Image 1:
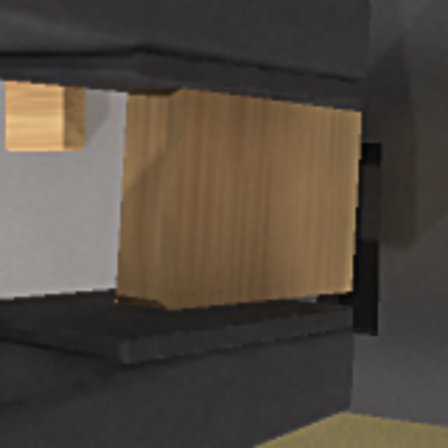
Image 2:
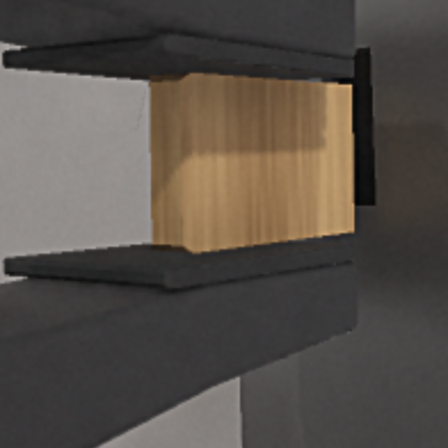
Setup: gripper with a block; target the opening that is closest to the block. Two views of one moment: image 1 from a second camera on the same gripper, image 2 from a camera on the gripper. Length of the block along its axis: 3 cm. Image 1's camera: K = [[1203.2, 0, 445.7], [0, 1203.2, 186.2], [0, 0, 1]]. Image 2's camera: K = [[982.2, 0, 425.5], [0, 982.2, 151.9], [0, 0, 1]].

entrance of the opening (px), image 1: (348, 237)
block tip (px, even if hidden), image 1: (336, 200)
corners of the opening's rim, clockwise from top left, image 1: (319, 141), (381, 141), (378, 336), (316, 329)
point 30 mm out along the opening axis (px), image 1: (155, 247)
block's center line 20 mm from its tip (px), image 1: (218, 198)
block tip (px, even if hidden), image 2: (337, 158)
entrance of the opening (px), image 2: (347, 128)
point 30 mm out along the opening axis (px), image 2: (190, 120)
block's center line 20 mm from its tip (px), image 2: (232, 161)
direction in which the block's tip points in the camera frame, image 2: [0.54, -0.01, 0.84]
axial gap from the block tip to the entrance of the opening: 2.6 mm
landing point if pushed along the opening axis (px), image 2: (348, 158)
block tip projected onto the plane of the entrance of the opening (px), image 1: (349, 200)

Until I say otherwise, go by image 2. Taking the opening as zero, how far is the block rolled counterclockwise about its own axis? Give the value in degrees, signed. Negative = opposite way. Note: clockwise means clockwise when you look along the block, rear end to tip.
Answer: -2.1

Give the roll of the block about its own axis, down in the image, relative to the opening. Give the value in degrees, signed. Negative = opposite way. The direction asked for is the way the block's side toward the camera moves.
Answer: 2.1

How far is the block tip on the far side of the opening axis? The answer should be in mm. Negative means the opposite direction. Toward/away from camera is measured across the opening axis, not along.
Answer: -0.2

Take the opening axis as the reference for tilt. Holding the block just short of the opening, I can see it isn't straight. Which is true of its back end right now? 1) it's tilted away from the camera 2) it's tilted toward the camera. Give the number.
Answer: 1

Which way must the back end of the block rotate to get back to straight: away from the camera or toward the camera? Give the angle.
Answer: Toward the camera, 1.8°

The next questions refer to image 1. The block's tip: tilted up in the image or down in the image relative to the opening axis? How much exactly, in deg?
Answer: 0.8° down

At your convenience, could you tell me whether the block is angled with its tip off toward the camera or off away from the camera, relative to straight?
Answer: Away

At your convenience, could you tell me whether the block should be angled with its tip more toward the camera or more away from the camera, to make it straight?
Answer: Toward
